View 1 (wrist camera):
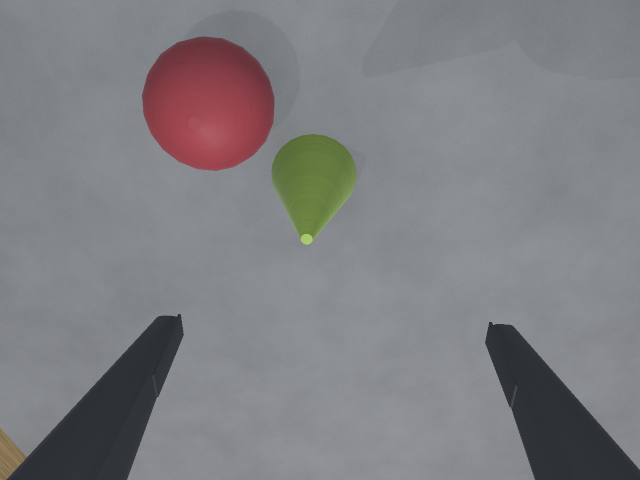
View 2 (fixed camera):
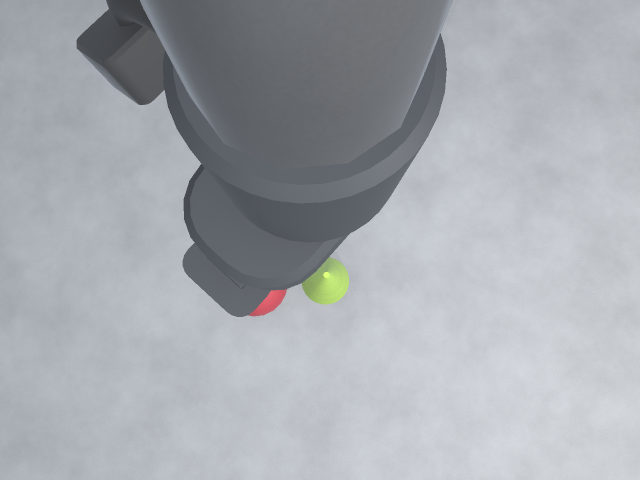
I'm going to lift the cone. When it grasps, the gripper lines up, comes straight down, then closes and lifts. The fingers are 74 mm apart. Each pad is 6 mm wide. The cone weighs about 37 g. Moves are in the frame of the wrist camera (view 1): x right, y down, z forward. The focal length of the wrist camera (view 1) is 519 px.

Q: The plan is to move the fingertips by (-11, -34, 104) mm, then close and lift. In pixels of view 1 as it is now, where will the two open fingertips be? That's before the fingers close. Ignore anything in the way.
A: (220, 209) and (386, 212)

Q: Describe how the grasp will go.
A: It's held firmly, and lifts cleanly.

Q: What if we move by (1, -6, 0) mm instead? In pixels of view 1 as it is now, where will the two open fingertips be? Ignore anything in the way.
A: (185, 298) and (490, 306)

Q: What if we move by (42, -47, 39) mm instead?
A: (346, 156) and (580, 160)
